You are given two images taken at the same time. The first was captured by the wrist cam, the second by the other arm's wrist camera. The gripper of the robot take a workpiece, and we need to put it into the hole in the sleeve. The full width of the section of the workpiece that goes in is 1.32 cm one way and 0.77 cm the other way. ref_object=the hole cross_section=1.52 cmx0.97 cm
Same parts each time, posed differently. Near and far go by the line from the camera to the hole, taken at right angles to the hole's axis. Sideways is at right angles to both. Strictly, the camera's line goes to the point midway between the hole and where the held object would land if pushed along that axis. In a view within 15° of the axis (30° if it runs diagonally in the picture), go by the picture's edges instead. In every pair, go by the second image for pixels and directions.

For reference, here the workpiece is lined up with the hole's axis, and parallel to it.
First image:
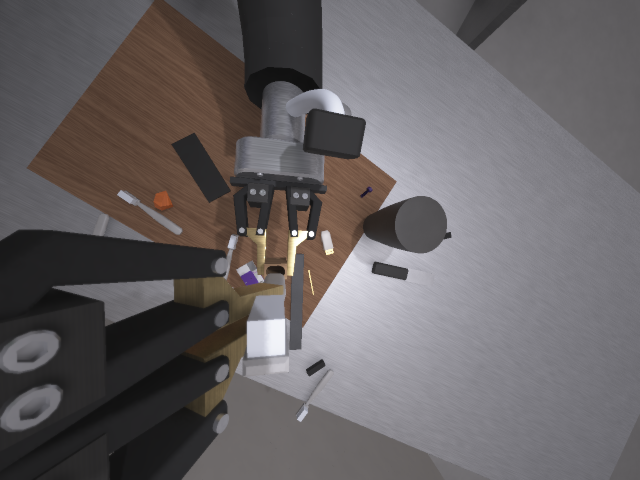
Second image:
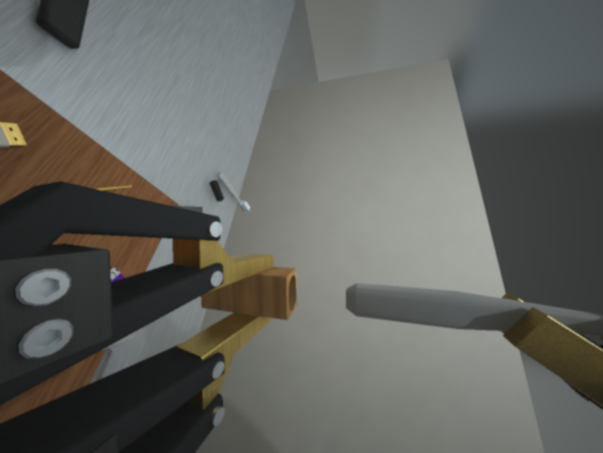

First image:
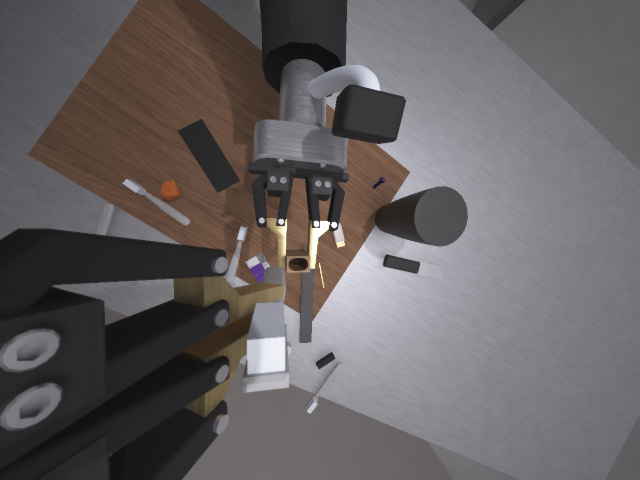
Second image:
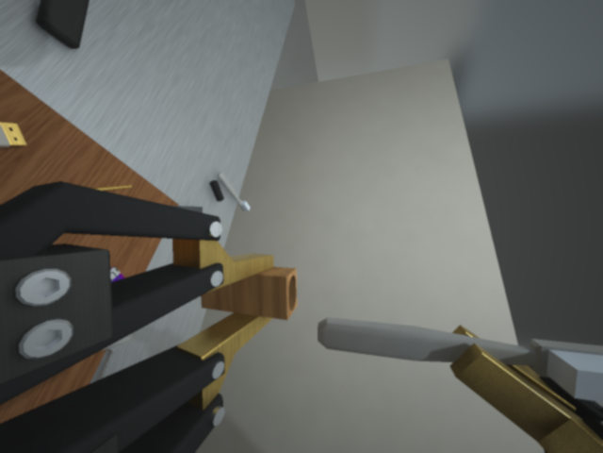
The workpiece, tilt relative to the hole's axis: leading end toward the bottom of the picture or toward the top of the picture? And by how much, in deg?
Down, 2°
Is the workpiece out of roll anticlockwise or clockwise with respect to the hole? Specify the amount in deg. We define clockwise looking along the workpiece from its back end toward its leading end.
0°
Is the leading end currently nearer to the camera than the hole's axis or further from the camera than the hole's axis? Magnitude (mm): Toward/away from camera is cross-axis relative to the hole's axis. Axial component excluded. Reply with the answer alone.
Further, 9.9 mm
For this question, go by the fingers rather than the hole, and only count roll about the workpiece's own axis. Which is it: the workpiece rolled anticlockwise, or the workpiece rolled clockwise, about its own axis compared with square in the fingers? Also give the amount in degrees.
0°
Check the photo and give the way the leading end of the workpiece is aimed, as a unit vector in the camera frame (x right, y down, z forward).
[-0.97, 0.00, 0.22]
